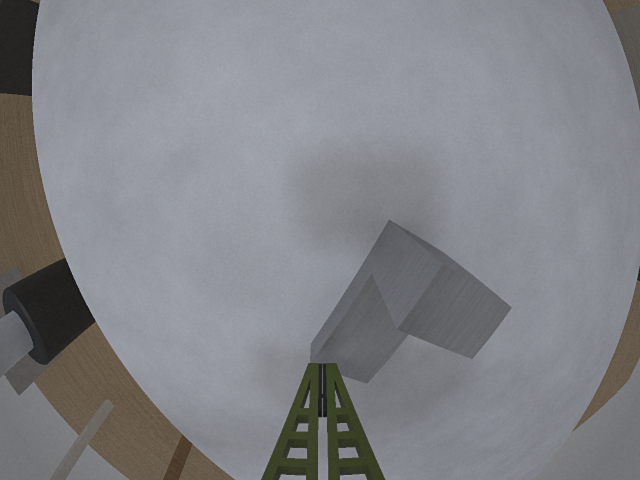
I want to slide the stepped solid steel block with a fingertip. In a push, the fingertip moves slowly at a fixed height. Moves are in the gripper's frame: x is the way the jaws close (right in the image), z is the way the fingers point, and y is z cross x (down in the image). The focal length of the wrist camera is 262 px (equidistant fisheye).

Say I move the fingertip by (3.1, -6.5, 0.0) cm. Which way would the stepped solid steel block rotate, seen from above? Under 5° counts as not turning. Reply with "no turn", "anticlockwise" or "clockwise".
clockwise
